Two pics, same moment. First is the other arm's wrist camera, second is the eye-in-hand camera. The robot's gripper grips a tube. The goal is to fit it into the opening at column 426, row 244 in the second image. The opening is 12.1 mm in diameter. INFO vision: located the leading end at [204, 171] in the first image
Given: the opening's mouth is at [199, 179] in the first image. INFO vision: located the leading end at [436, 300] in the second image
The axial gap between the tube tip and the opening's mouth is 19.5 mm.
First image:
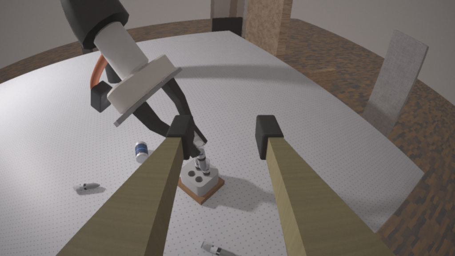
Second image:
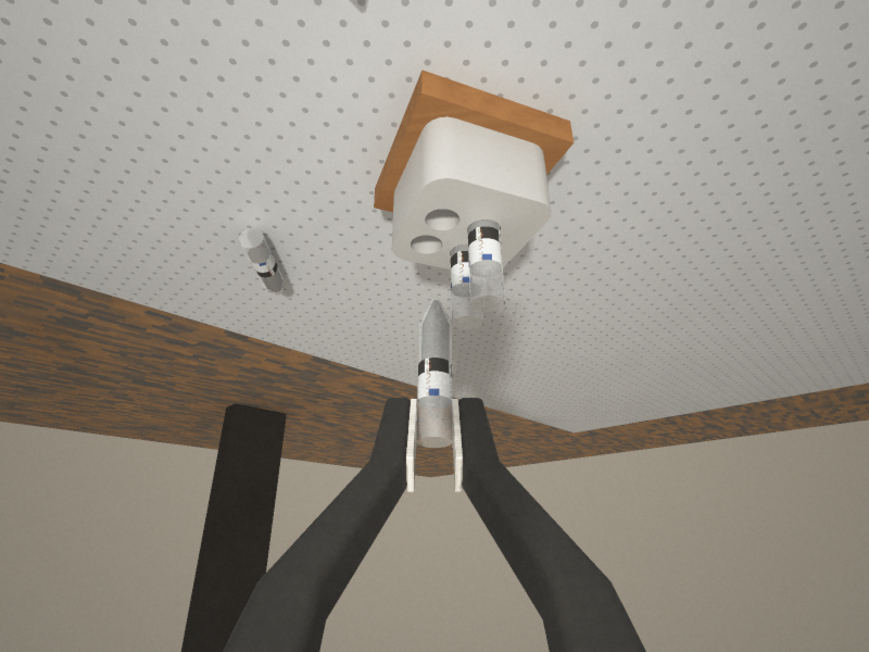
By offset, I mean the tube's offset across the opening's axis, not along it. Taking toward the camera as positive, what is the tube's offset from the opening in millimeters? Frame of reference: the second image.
-7.7 mm
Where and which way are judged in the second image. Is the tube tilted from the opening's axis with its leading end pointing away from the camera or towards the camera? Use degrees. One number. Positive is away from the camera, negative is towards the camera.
6
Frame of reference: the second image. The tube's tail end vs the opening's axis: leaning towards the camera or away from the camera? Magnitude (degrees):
6° towards
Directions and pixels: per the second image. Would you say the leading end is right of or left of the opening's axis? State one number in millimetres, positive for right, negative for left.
3.6
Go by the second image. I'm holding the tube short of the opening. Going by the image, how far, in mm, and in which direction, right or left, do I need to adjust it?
3.6 mm, left
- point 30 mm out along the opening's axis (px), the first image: [198, 166]
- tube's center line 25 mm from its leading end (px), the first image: [201, 159]
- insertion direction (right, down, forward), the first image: [-0.05, 0.77, 0.64]
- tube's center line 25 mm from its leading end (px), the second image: [435, 359]
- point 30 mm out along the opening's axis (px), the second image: [426, 316]
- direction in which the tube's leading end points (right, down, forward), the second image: [0.01, -0.86, 0.51]
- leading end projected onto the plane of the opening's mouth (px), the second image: [435, 256]
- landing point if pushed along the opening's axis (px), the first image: [204, 179]
